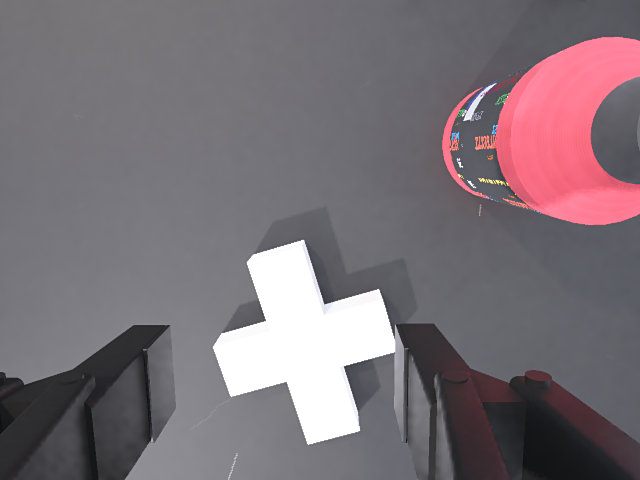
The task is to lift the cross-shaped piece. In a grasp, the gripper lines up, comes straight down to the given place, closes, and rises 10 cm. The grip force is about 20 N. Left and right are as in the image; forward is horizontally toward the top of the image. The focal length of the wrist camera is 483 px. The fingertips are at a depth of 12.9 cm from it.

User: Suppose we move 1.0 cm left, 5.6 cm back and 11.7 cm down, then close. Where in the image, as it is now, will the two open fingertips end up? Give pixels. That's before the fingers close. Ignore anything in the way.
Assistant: [232, 372] and [344, 371]

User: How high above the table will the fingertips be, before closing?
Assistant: 0.6 cm

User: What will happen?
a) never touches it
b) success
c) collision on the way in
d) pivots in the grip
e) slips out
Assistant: c

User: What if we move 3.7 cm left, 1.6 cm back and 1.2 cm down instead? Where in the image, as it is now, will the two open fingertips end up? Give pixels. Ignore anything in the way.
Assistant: [67, 399] and [262, 399]

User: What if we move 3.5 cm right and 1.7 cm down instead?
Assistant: [306, 343] and [503, 342]
